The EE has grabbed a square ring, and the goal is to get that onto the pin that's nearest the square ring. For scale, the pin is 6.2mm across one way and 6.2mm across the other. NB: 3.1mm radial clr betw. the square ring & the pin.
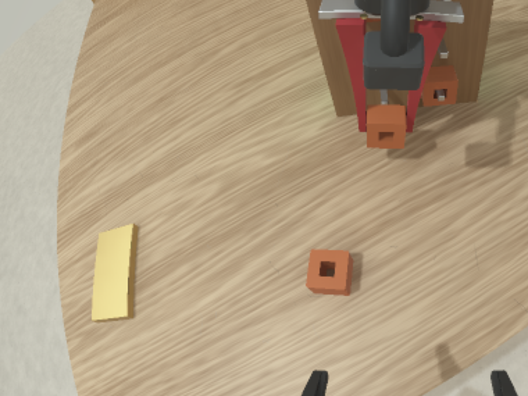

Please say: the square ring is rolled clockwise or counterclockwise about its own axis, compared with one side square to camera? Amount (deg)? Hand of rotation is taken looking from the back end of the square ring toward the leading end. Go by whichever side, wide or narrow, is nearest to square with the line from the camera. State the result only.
clockwise, 1 degree
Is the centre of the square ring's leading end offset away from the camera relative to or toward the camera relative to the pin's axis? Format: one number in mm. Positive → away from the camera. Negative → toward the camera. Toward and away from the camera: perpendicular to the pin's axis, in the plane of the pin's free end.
-7.9
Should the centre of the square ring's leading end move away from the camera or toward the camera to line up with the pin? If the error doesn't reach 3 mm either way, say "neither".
away
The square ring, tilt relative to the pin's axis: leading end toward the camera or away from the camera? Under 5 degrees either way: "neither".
neither
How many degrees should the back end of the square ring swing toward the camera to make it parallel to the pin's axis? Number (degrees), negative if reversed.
-2
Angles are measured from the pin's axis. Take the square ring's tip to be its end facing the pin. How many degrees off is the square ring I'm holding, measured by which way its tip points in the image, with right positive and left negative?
5°
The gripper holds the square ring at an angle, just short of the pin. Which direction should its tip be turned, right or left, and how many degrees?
Left, 5 degrees
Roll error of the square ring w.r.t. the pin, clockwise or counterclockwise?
clockwise
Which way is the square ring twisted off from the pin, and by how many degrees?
Clockwise, 6°
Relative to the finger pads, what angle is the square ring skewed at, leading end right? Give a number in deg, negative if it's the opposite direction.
0
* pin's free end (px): (385, 104)
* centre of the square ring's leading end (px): (386, 117)
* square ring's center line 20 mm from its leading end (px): (386, 135)
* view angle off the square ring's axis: 47 degrees
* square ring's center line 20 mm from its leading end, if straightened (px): (388, 135)
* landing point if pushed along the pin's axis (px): (383, 99)
